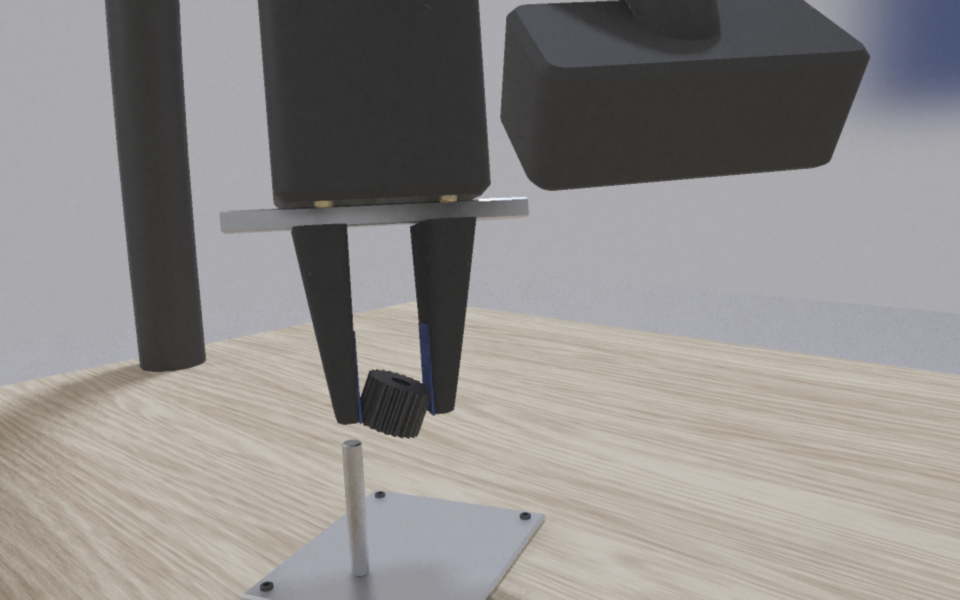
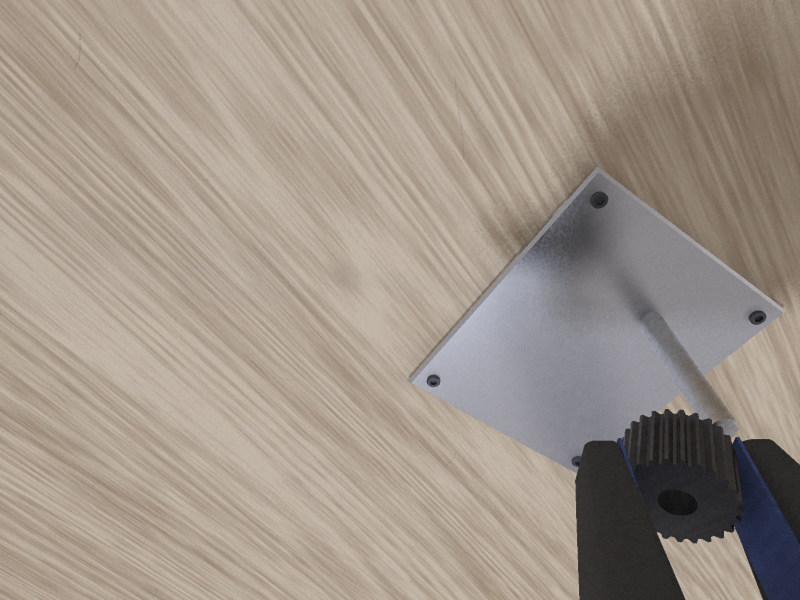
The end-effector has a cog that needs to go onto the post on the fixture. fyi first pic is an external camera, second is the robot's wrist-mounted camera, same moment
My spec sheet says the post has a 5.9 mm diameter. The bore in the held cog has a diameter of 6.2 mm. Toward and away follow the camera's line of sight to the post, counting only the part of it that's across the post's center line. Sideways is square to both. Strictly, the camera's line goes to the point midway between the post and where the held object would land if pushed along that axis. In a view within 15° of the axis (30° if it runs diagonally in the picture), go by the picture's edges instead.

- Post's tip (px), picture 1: (351, 442)
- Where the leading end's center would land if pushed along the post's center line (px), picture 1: (387, 436)
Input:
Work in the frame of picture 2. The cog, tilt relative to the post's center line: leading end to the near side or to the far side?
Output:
Far side
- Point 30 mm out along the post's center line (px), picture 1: (344, 342)
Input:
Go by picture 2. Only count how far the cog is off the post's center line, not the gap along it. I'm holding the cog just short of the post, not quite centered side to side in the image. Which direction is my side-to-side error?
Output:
Leftward.
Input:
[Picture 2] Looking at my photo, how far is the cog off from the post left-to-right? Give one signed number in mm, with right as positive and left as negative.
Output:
-9 mm
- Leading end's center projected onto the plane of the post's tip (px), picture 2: (669, 435)
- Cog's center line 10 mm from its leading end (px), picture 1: (397, 393)
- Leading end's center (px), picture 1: (386, 424)
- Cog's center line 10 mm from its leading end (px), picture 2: (677, 487)
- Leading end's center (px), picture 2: (676, 449)
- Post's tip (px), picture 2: (724, 431)
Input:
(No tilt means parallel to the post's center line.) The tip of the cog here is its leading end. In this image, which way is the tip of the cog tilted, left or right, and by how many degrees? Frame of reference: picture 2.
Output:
Right, 17 degrees
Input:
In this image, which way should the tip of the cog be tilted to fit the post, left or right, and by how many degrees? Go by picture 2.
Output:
Left, 17 degrees
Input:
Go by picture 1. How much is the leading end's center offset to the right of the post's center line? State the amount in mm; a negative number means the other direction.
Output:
10
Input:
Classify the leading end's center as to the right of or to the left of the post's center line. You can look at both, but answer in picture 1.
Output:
Right
